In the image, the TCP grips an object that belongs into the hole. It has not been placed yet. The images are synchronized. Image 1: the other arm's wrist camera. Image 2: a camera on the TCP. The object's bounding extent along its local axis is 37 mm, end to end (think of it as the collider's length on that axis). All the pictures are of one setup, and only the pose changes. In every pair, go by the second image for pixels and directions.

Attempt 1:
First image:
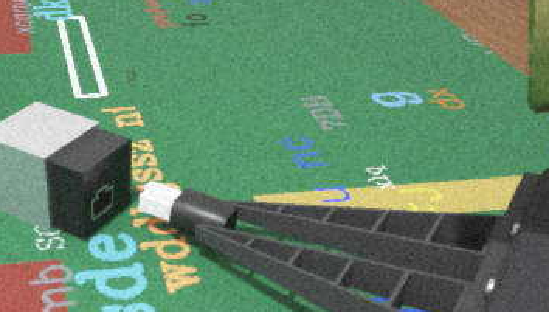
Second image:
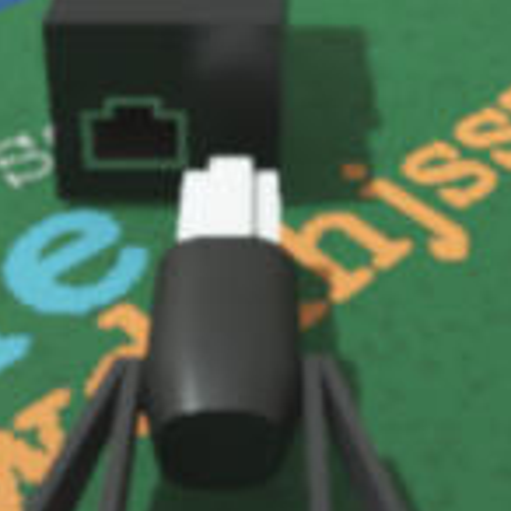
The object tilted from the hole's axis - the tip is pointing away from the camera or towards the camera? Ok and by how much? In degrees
0.0 degrees

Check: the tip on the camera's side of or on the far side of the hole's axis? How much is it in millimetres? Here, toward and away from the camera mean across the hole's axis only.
camera's side, 2 mm

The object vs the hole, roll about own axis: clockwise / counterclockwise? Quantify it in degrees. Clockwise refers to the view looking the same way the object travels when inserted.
0.0 degrees

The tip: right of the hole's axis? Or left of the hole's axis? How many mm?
right, 14 mm

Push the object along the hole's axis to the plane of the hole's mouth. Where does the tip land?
(234, 137)

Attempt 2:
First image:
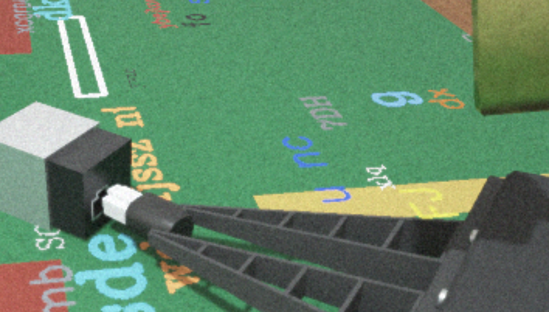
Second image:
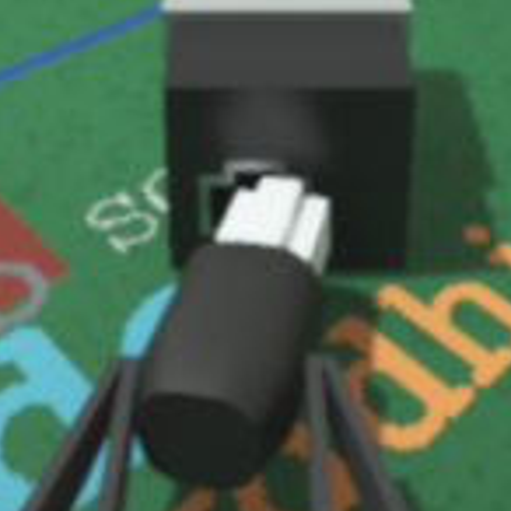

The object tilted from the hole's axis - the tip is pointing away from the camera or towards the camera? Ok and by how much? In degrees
away, 6.4 degrees

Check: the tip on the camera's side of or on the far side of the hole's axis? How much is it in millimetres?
camera's side, 1 mm

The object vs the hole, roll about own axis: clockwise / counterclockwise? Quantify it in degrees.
counterclockwise, 3.7 degrees

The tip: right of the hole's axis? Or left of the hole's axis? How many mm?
right, 4 mm

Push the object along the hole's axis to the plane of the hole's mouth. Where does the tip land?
(284, 202)
